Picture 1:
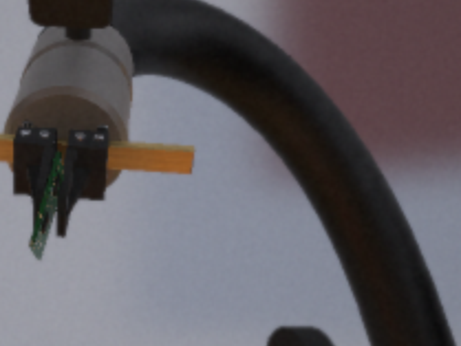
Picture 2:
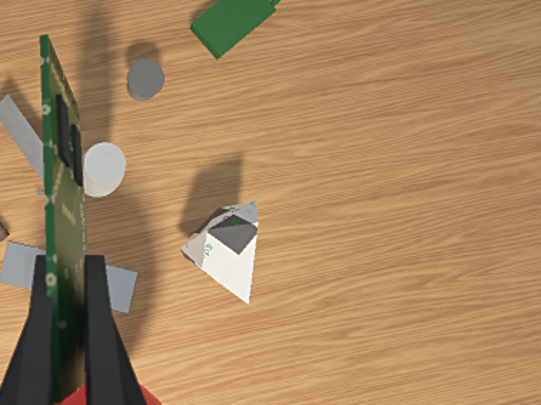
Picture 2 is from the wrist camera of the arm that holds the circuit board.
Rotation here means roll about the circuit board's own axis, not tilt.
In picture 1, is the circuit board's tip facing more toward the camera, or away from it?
Toward
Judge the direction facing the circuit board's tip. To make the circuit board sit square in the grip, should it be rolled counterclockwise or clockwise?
Counterclockwise
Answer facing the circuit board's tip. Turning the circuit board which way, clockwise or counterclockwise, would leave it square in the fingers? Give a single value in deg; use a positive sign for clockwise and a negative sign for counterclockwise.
-11.7
